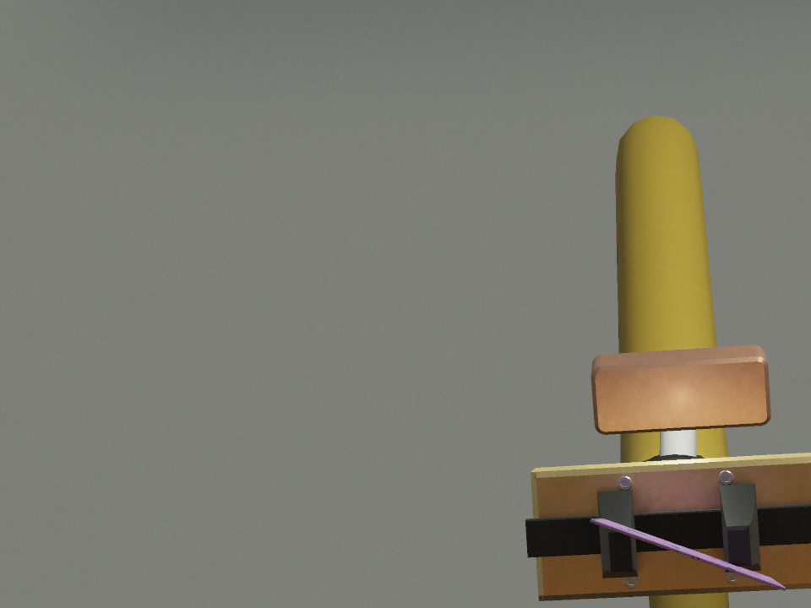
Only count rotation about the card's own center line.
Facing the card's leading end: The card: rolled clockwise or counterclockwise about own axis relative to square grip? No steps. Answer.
Clockwise
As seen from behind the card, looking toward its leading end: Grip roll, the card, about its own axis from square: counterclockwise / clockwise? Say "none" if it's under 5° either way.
Counterclockwise
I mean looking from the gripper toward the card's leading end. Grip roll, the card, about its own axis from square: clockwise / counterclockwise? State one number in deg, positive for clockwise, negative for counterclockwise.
-22
